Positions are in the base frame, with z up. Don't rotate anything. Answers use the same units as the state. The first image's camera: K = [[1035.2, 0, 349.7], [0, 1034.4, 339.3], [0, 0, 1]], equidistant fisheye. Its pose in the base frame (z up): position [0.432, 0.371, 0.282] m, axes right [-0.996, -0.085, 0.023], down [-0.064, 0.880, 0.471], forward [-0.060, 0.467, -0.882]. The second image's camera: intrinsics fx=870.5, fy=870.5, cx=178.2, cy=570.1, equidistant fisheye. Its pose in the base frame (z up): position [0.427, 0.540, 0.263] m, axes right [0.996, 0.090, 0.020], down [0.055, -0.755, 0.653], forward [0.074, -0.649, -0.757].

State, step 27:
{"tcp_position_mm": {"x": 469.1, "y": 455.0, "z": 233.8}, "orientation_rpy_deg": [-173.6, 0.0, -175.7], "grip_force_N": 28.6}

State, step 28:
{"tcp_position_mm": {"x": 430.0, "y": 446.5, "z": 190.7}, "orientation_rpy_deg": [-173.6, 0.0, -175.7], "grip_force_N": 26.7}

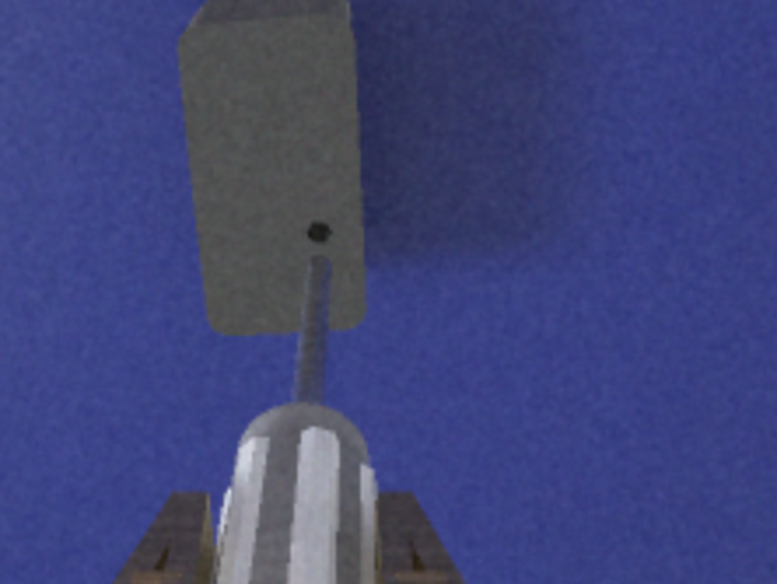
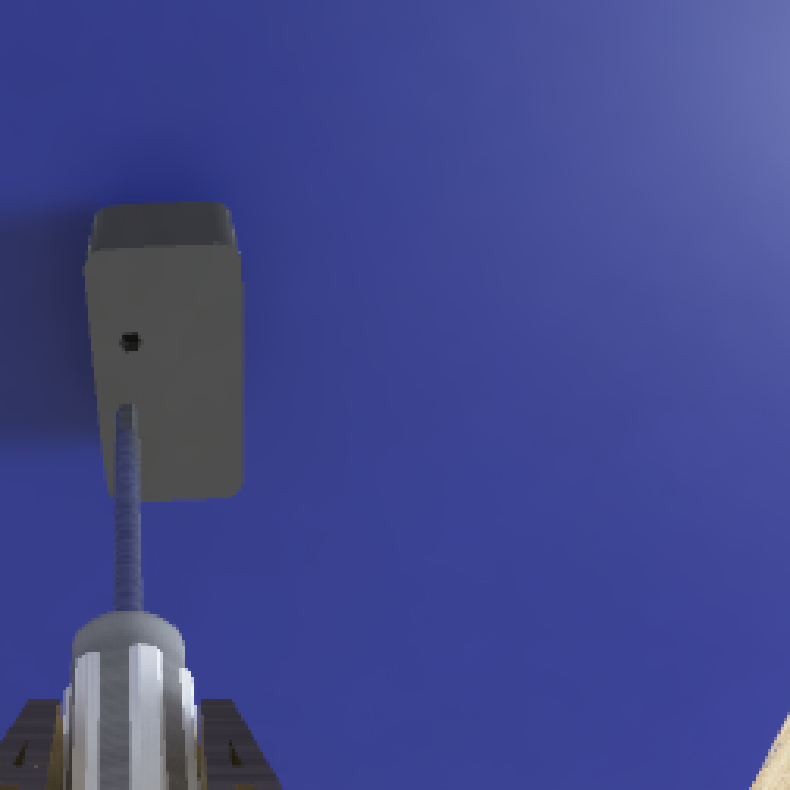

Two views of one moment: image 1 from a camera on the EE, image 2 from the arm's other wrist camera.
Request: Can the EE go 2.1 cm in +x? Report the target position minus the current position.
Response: {"x": 21.0, "y": 0.0, "z": 0.0}
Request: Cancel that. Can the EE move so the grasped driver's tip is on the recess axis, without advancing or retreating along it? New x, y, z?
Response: {"x": 429.9, "y": 450.2, "z": 190.7}
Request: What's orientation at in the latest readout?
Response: [-173.6, 0.0, -175.7]
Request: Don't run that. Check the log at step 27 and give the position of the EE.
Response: {"x": 469.1, "y": 455.0, "z": 233.8}
